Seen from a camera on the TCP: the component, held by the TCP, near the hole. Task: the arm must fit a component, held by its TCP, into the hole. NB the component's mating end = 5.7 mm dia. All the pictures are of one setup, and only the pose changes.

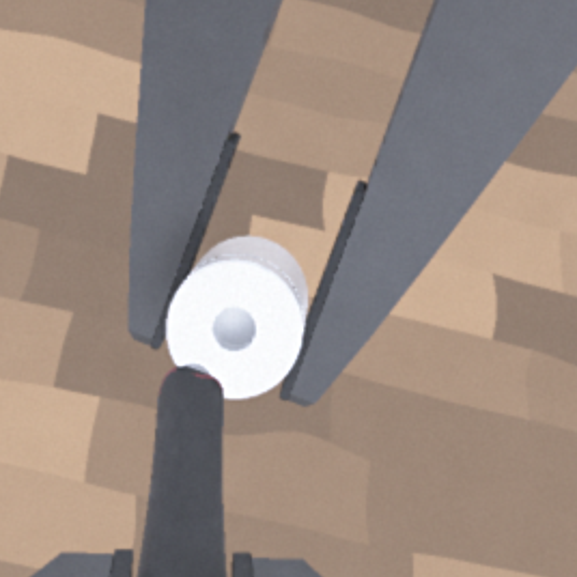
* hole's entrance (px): (234, 329)
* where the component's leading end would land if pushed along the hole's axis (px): (212, 341)

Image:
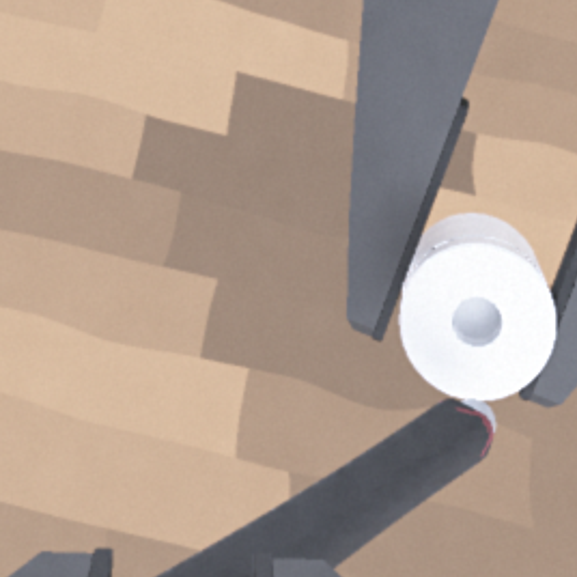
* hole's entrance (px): (477, 322)
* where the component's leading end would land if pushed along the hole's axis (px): (473, 403)
